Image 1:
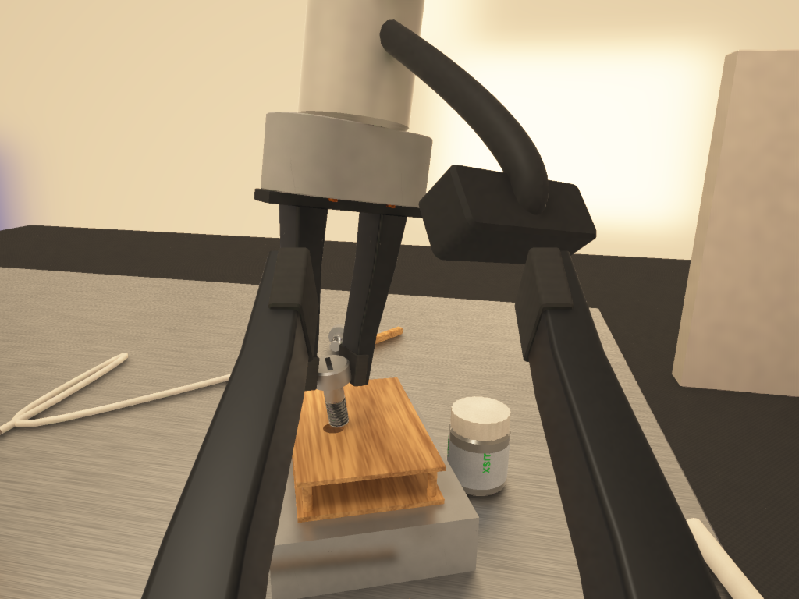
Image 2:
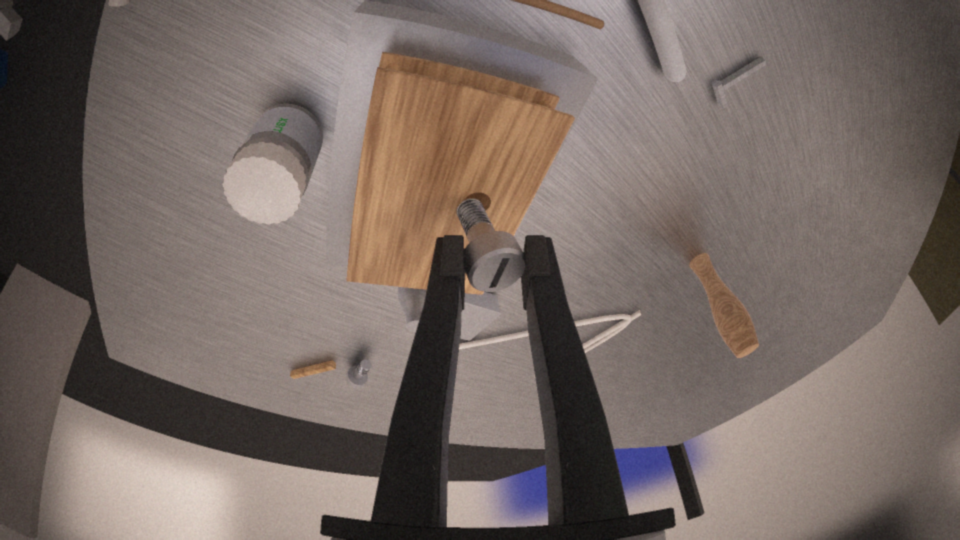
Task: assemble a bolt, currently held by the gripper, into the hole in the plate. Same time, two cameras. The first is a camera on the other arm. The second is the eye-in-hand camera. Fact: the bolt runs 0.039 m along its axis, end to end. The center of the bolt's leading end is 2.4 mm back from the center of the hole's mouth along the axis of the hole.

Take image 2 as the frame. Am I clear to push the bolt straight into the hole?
Not yet. Tilt the bolt's rear end 9.6 degrees left, pivoting on its leading end. Move the bolt 4 mm right. Then slide it straight in.
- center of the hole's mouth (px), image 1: (333, 428)
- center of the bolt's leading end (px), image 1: (339, 422)
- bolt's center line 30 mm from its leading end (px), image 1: (331, 378)
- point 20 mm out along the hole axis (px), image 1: (333, 396)
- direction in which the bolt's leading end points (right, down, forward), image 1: [0.11, 0.92, 0.38]
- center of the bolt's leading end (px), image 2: (469, 208)
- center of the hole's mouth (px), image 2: (477, 203)
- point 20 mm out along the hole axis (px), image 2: (483, 234)
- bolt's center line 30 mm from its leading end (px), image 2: (490, 255)
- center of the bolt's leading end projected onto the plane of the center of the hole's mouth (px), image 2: (468, 205)
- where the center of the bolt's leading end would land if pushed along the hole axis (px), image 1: (339, 426)
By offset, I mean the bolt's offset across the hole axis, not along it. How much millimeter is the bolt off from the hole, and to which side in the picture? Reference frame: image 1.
3 mm to the right
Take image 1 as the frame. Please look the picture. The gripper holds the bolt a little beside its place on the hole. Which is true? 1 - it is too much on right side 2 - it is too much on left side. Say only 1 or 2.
1
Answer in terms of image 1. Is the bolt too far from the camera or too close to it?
Too far from the camera, by 2 mm.
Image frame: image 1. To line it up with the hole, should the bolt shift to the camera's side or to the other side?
the camera's side
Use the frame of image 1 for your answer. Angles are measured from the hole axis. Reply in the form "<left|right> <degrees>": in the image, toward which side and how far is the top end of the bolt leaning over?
left 7.8
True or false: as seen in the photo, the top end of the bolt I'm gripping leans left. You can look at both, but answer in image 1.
True
